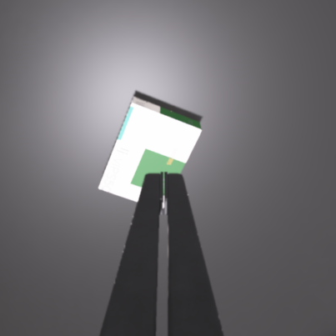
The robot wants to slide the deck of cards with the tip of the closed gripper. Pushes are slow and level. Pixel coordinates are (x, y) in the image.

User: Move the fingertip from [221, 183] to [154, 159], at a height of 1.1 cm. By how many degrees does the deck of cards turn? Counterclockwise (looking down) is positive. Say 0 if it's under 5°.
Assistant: 0
